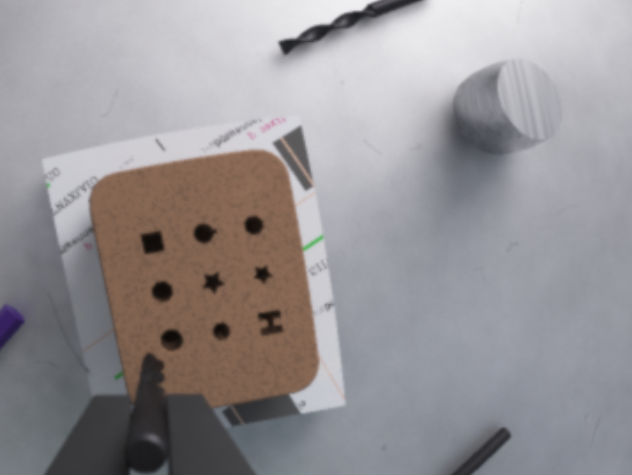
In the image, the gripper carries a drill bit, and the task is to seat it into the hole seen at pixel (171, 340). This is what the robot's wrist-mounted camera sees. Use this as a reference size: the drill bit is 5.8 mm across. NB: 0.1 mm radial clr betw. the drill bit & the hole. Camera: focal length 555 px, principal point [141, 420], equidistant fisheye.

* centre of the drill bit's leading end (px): [153, 362]
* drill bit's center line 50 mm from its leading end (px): [148, 413]
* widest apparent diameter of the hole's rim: 22 px
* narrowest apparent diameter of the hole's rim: 22 px
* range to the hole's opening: 14.9 cm
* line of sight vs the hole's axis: 8 degrees
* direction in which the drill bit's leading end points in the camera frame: [0.04, -0.28, 0.96]

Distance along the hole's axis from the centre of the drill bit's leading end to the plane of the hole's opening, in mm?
Can't tell exactly from nearly end-on: about 5 to 21 mm. A look from the side would settle it.
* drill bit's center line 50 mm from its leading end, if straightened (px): [153, 413]
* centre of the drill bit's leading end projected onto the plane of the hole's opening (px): [153, 357]

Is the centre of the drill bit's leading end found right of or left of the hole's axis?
left

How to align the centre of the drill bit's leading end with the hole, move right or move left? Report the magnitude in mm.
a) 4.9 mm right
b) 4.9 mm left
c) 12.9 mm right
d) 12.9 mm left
a

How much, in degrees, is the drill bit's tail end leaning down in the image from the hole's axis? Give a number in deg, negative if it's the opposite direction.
0

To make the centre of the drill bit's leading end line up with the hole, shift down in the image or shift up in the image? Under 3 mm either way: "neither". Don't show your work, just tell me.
up

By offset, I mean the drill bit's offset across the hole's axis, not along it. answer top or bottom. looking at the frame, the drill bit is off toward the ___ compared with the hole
bottom
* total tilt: 1 degree
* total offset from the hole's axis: 6.8 mm
